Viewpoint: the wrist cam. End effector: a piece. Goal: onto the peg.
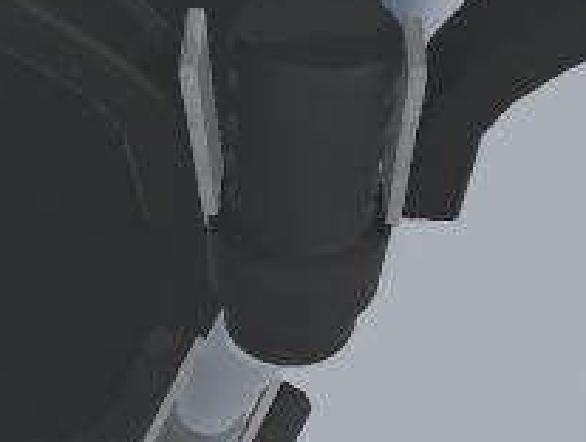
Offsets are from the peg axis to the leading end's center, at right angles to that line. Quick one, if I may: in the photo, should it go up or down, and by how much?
Up, 2 mm
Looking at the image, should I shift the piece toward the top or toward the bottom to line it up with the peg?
Shift it toward the top of the image.
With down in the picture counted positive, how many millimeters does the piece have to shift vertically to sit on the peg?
-2 mm
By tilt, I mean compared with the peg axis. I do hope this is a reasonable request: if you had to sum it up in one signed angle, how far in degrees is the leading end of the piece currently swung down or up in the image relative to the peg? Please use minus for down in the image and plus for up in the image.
-18°
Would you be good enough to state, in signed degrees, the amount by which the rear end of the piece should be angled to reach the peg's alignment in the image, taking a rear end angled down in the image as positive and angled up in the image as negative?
+18°
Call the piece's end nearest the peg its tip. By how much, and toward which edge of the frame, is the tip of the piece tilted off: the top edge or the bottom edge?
18° toward the bottom edge
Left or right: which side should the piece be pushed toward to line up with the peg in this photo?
left
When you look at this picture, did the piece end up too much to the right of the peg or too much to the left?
right
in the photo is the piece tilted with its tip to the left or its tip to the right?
right
